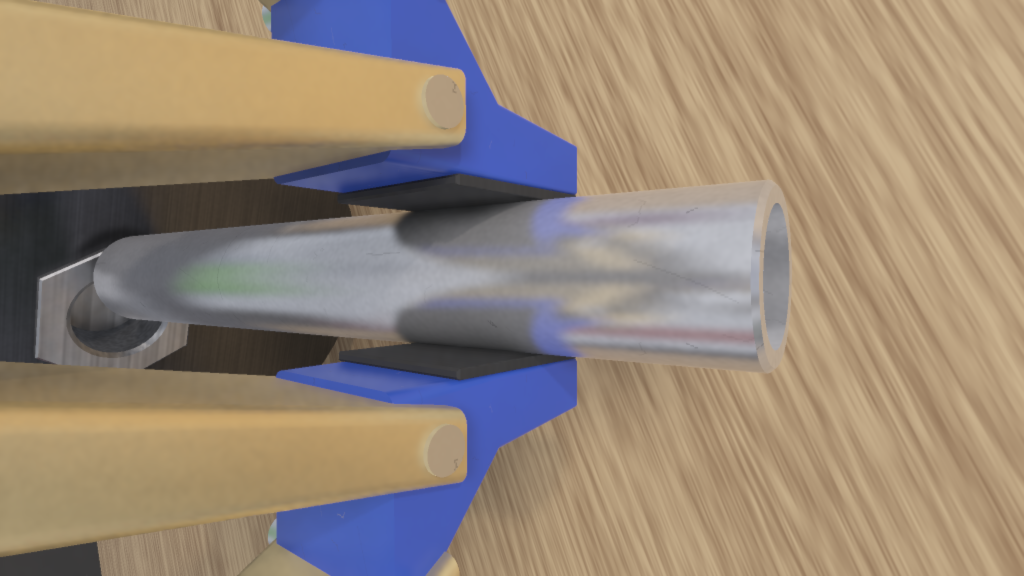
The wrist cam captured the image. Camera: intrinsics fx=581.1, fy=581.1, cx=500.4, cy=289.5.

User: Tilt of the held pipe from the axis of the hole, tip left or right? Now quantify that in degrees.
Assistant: left, 11°

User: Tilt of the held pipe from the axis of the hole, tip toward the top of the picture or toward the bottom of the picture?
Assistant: down

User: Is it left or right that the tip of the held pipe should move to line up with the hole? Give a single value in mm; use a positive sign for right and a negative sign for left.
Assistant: -4.9

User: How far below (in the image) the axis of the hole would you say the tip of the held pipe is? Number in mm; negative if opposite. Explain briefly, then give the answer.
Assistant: Tip at x=140, y=277, hole at x=121, y=315
Gap along the axis ≈ 4.6 mm
Pushed straight in, it lands at x=133, y=271
Its miss has a component of 39.0 px toward the top of the picture
Scale that way ≈ 4.24 px/mm
Offset = 39.0 / 4.24 = 9.2 mm
So: -9.2

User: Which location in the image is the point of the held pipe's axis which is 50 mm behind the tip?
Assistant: x=282, y=277

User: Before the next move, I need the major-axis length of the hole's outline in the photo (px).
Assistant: 96 px

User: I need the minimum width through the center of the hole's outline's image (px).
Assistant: 75 px

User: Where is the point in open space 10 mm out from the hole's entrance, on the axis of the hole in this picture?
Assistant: x=136, y=332

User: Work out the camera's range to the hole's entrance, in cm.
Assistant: 15.4 cm

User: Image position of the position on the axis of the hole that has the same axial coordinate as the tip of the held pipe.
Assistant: x=128, y=323

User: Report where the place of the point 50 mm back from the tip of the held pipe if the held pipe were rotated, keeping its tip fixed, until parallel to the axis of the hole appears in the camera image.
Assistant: x=247, y=370
